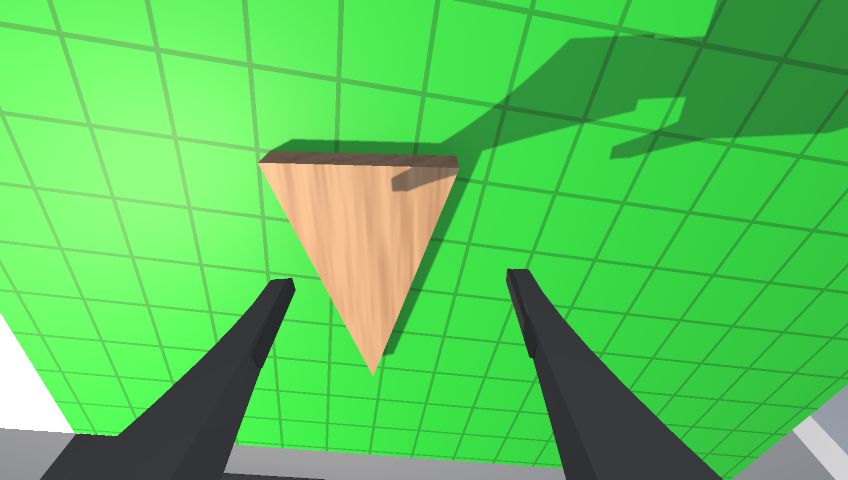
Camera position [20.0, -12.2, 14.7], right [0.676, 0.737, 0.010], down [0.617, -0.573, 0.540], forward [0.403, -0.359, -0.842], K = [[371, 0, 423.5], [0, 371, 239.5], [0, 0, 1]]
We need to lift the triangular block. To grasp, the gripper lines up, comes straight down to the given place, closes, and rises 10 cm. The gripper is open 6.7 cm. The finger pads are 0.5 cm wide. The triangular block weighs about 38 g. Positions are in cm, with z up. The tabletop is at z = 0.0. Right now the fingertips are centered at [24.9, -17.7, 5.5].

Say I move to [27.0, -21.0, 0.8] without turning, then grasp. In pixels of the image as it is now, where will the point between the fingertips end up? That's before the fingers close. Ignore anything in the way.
[385, 278]

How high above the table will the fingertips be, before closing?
0.8 cm

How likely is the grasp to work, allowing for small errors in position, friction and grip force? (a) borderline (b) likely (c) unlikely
b

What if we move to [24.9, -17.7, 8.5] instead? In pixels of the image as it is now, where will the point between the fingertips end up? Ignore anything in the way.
[394, 353]

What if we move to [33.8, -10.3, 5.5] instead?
[739, 311]

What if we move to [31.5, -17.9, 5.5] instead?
[515, 379]

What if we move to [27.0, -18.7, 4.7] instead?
[421, 310]
